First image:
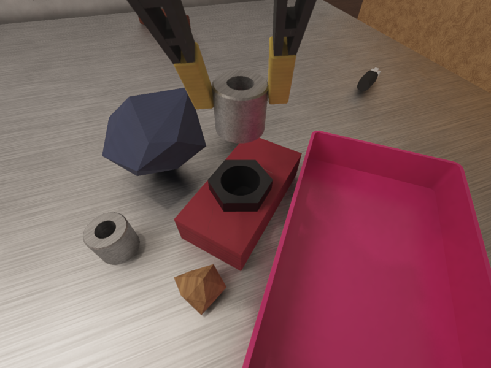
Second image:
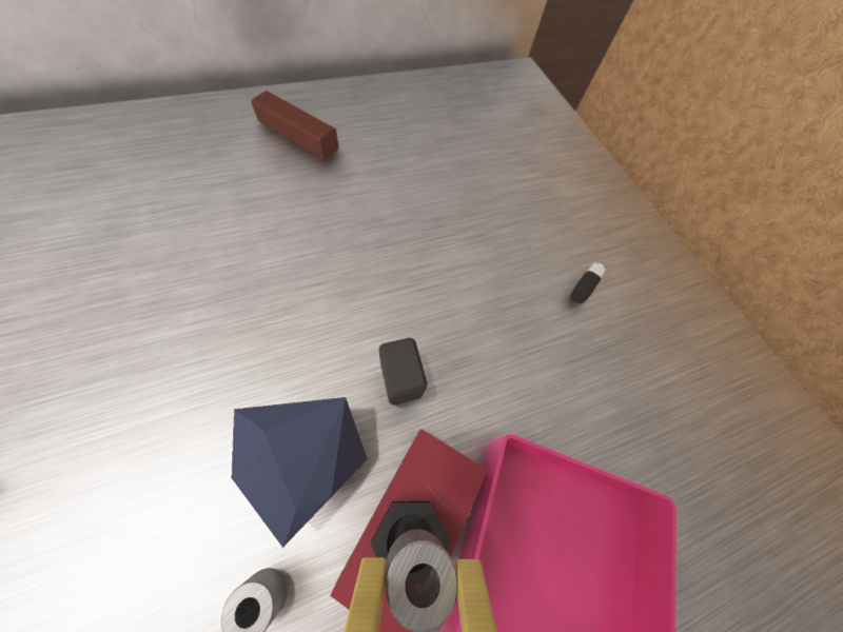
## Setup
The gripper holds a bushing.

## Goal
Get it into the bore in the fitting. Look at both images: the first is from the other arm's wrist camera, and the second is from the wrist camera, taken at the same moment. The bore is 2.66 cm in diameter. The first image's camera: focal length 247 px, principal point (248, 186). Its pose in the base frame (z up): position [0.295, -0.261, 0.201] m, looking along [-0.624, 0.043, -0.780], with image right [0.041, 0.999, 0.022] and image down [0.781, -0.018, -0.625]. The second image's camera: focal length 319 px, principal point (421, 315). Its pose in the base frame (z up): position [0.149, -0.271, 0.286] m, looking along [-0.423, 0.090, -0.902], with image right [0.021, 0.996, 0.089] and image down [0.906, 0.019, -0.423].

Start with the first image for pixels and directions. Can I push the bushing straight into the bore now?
Yes. It's lined up and straight, so push it straight in.
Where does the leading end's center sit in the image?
(240, 126)
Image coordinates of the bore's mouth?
(240, 179)
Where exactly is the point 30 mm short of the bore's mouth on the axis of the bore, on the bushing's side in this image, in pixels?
(240, 146)
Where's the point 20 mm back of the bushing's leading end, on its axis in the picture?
(240, 92)
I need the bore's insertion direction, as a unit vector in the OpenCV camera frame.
[-0.02, 0.62, 0.78]
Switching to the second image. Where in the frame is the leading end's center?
(416, 565)
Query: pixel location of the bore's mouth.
(410, 542)
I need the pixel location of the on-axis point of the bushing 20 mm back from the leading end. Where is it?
(421, 581)
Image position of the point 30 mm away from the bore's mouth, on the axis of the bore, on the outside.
(414, 557)
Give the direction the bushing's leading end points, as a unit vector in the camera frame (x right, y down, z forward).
[-0.10, 0.42, 0.90]
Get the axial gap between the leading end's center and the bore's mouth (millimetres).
43.8 mm
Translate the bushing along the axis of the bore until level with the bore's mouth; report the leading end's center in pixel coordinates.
(410, 543)
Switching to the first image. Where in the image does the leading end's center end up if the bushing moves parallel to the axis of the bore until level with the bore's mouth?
(240, 179)
